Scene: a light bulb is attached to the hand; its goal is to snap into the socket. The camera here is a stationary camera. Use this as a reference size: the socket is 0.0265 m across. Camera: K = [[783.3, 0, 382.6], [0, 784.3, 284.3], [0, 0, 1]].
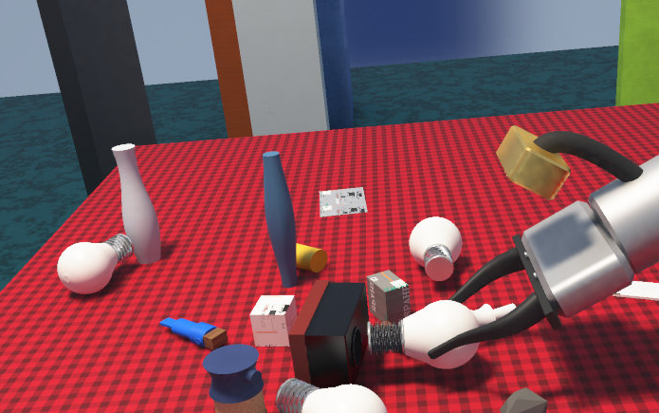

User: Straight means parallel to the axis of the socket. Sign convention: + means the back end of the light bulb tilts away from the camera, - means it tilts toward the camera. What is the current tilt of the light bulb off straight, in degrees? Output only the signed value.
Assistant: +9.1
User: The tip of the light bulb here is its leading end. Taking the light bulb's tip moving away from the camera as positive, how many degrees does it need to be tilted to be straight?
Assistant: 9.1°
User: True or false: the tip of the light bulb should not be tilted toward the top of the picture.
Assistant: False
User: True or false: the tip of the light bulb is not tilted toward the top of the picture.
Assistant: True
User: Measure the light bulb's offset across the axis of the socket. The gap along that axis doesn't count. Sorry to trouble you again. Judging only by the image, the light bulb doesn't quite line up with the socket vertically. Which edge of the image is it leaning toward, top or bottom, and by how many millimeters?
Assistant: Top, 6.2 mm
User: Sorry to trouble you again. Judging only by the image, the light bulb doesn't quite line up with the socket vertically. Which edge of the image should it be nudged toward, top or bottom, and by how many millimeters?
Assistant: Bottom, 6.2 mm
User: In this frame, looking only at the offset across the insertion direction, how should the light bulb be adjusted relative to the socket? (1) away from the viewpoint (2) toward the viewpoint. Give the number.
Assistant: 2
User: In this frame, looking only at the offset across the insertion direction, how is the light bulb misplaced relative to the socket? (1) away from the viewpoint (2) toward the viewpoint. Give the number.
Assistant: 1
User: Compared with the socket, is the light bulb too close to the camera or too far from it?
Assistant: Too far
